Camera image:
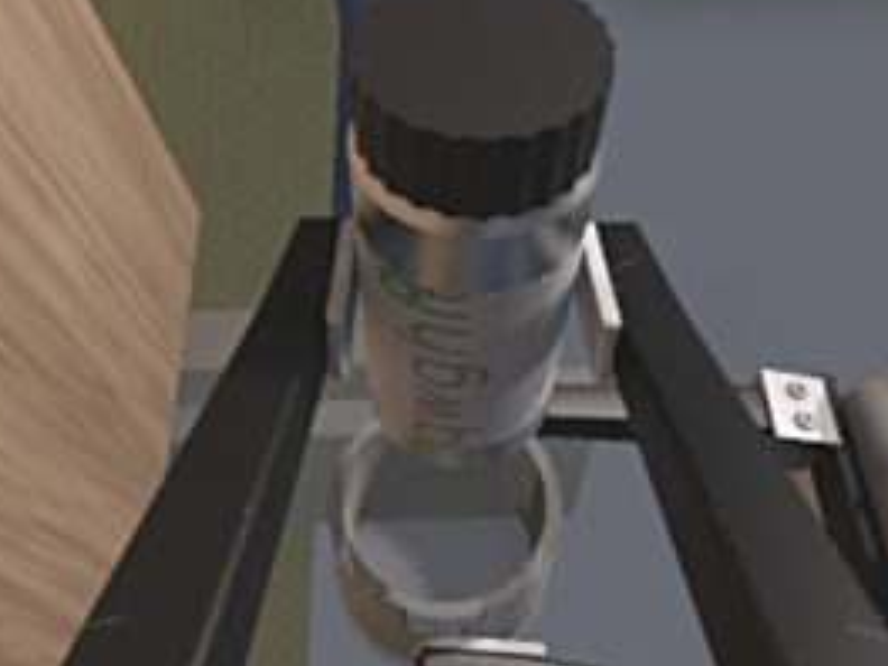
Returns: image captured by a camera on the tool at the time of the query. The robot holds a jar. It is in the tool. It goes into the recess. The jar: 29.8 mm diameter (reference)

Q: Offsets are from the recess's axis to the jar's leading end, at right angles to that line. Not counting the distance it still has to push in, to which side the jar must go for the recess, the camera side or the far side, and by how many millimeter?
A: To the camera side, 7.2 mm.
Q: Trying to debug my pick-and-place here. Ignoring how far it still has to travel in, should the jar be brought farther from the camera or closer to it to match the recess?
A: Closer
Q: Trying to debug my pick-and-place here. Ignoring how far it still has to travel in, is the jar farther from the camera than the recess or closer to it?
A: Farther
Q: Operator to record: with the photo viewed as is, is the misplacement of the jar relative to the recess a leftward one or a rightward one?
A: Rightward
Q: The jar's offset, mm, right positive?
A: 1.6 mm
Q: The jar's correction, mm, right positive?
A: -1.6 mm
